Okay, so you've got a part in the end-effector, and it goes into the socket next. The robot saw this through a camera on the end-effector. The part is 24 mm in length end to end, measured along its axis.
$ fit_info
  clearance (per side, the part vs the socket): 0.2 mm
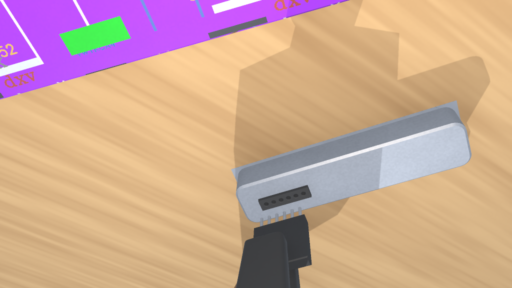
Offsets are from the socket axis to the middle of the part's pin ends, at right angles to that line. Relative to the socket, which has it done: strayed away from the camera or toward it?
away
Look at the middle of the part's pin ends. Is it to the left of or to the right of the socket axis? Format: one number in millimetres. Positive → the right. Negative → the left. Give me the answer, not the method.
-1
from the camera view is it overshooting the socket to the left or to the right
to the left
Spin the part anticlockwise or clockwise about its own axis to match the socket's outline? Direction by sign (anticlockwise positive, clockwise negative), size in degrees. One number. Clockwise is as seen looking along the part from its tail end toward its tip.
0.0
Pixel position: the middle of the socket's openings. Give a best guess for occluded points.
(284, 199)
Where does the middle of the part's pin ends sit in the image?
(280, 213)
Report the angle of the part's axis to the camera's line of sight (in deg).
38.4 degrees
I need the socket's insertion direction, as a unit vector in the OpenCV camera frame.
[0.04, -0.50, 0.86]
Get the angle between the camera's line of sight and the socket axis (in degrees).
36.3 degrees
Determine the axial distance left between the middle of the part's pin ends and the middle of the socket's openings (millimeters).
6 mm
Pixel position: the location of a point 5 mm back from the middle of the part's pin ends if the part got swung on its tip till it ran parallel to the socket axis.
(280, 223)
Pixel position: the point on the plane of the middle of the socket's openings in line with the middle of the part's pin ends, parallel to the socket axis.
(280, 202)
